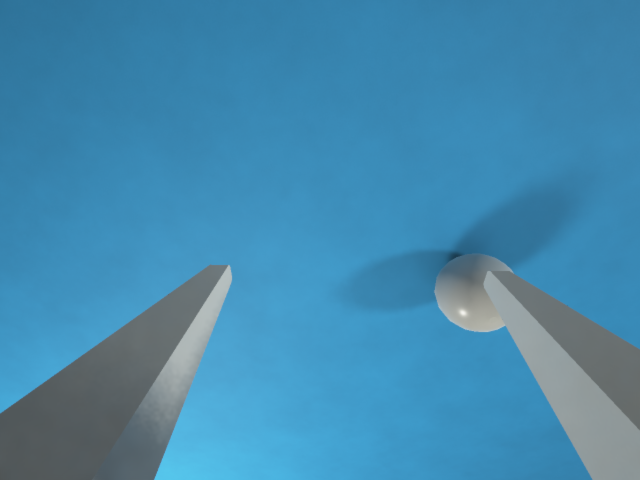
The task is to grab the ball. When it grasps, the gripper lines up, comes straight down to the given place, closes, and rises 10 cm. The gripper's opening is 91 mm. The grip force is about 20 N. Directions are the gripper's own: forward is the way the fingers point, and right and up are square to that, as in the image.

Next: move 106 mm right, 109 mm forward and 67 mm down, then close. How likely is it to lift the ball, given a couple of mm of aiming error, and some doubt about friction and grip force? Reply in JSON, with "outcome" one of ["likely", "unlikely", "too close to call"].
{"outcome": "unlikely"}
